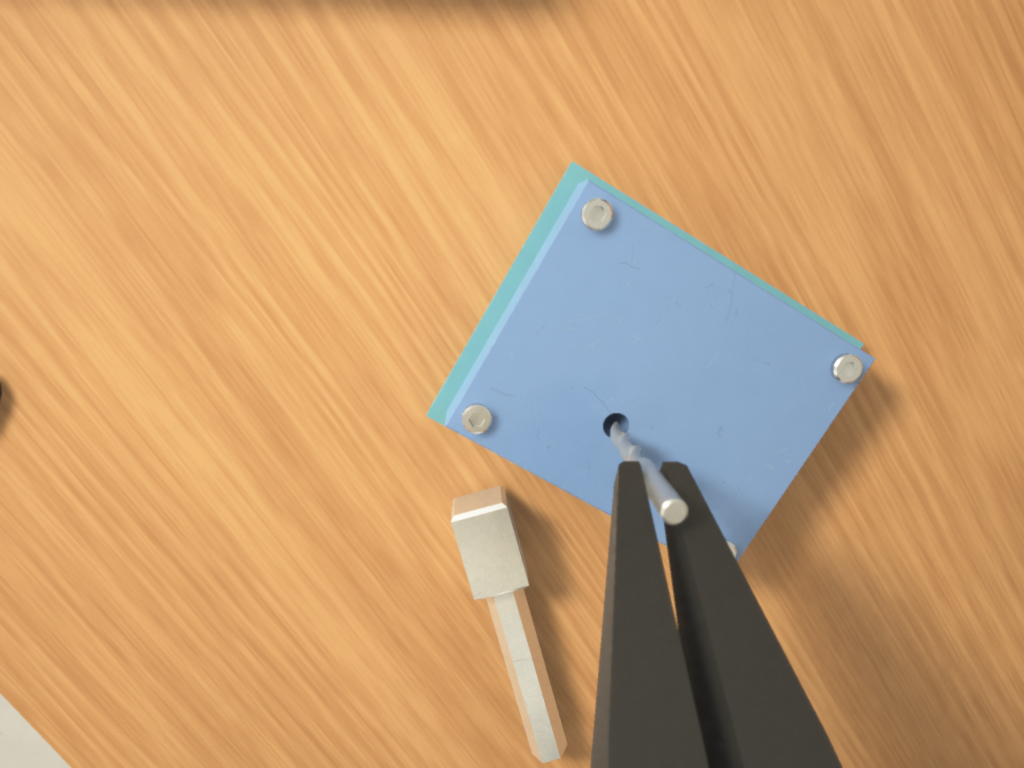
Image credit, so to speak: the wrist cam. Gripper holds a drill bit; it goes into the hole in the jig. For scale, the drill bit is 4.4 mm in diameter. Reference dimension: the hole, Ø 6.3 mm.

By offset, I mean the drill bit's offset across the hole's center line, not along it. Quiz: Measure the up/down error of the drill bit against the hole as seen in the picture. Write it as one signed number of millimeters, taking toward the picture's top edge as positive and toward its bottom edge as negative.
-1.2 mm
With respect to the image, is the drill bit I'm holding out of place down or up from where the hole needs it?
down
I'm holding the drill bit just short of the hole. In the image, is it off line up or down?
down
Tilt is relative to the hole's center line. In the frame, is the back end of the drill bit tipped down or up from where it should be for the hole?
up
